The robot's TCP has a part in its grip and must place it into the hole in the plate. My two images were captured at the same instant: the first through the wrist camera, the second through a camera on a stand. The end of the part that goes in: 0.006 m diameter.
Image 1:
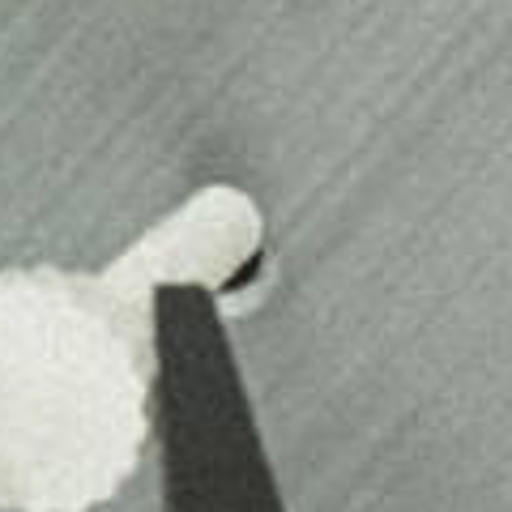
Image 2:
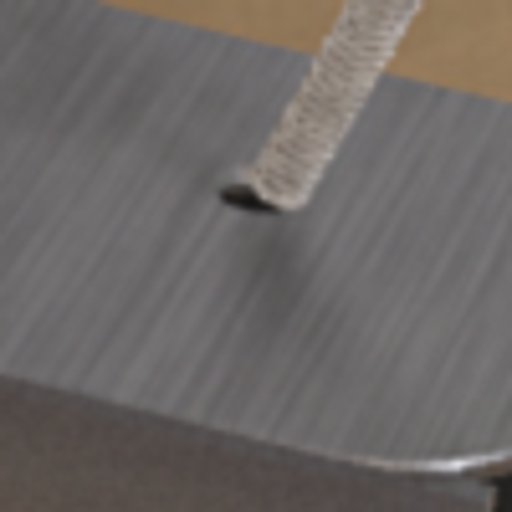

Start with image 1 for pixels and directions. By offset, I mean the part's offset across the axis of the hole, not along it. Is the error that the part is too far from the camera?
No

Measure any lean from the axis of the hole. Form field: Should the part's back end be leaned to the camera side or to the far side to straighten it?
The back end should be leaned 11.7° to the far side.

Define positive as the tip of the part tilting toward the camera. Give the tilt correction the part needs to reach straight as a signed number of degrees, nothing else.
11.7

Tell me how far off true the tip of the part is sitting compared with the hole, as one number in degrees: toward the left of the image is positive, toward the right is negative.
-15.6°

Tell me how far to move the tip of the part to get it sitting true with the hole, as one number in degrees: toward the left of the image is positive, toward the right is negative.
15.6°
